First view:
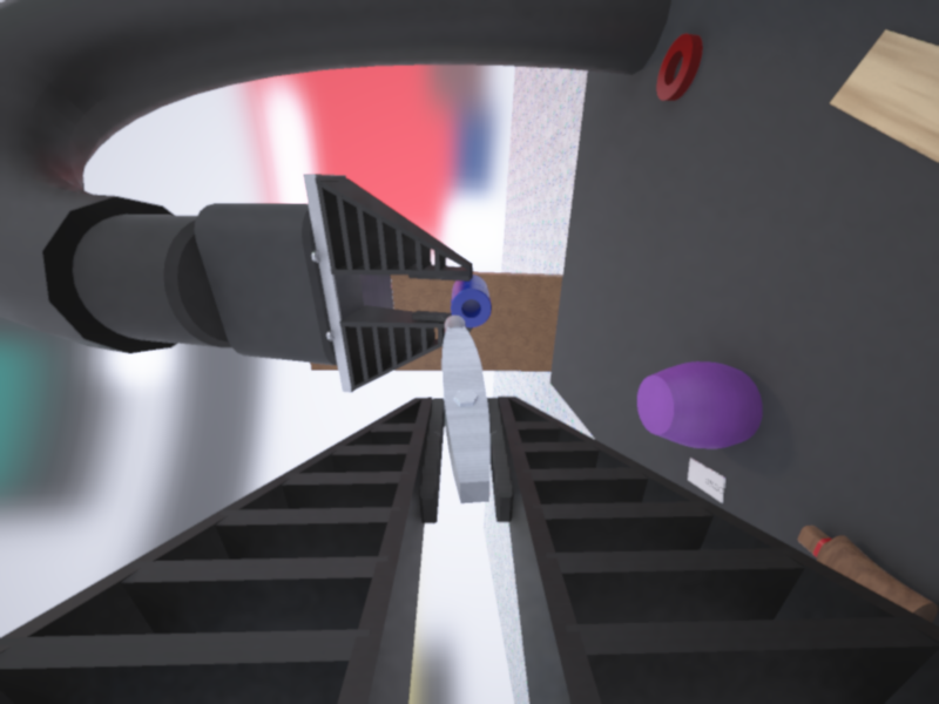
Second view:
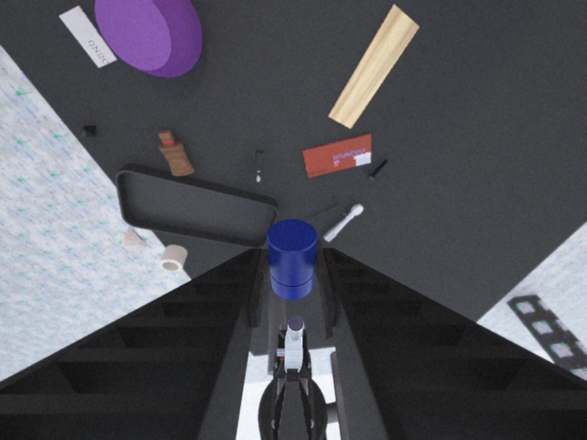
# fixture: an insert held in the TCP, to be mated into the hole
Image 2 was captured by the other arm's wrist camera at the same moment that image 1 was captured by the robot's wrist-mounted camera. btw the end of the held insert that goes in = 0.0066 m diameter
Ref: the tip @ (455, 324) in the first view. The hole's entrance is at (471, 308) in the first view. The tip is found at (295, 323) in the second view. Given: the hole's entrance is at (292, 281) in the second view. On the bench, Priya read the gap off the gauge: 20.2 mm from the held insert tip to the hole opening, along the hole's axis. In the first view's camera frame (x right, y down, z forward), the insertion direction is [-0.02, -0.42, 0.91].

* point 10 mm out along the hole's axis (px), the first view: (471, 317)

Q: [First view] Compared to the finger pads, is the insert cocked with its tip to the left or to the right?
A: left
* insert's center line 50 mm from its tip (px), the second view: (292, 361)
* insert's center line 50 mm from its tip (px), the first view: (466, 418)

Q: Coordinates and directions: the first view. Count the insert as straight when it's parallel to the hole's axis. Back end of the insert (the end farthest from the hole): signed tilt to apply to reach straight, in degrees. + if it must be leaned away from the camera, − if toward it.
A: -2°

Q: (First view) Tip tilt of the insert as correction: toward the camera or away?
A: As correction, the tip should be tilted 2° away from the camera.
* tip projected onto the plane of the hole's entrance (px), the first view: (456, 305)

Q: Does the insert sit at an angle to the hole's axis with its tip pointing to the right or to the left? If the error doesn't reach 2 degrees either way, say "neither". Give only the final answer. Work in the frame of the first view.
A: left

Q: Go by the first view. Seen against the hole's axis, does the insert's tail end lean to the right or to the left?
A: right
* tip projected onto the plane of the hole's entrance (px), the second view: (296, 295)

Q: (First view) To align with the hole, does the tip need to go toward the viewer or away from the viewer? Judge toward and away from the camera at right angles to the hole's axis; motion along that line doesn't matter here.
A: away

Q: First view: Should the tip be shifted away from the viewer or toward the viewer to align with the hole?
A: away
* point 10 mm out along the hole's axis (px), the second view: (292, 296)

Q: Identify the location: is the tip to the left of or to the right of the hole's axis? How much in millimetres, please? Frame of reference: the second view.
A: right, 2 mm

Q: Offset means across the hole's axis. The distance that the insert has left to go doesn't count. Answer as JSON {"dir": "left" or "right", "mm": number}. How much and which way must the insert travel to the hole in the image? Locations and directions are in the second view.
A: {"dir": "left", "mm": 2}

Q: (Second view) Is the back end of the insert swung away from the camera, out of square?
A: Yes

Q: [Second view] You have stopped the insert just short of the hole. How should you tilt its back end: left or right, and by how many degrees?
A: Right, 2°

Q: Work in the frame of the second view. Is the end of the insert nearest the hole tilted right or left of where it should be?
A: right

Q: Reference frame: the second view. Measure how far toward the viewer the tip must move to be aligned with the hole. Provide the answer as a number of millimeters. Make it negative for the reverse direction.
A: -6
